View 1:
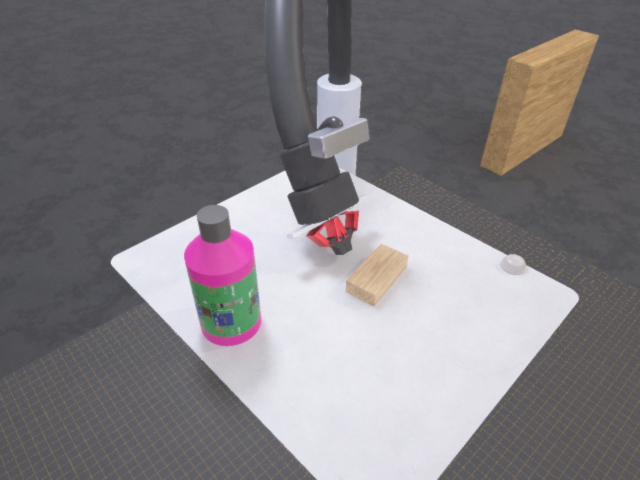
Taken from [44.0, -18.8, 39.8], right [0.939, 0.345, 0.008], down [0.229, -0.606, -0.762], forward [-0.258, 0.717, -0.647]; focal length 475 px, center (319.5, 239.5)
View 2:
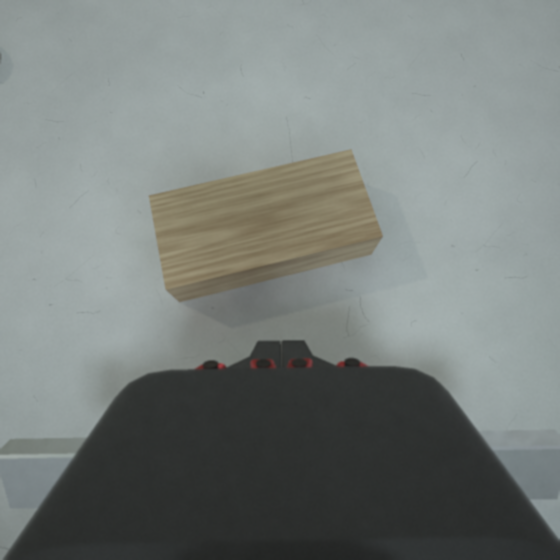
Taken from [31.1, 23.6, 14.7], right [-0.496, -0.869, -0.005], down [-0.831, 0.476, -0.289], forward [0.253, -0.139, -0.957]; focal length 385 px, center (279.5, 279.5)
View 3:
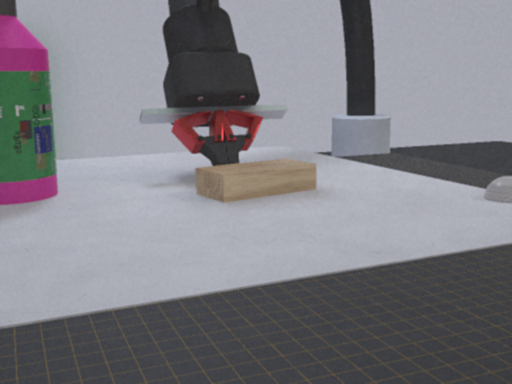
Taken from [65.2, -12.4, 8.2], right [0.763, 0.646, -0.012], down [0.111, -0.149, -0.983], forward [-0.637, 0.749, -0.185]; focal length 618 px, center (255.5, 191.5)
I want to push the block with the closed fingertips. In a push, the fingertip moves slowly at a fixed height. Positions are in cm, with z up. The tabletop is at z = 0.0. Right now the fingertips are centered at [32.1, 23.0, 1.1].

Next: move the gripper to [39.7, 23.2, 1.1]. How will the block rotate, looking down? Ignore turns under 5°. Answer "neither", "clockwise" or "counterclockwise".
clockwise

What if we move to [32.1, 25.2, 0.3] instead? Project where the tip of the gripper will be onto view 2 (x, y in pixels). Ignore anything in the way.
[228, 393]

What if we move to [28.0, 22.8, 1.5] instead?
[354, 473]

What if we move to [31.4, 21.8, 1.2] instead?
[324, 362]
